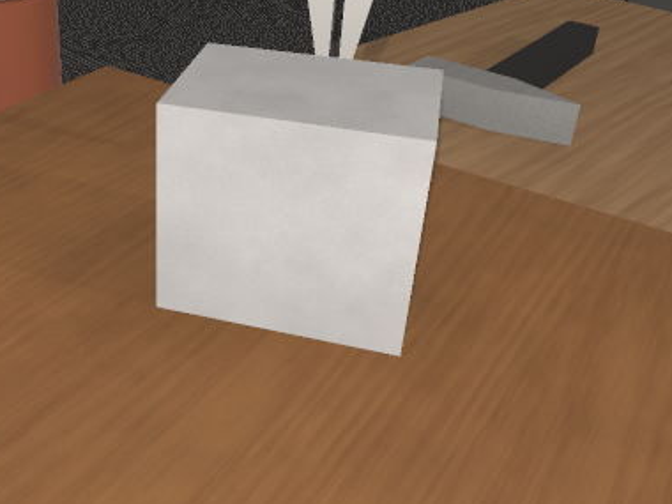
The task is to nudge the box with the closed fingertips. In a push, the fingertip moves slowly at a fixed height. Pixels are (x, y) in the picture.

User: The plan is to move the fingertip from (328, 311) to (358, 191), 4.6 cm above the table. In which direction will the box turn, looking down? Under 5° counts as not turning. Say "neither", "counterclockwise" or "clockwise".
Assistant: counterclockwise
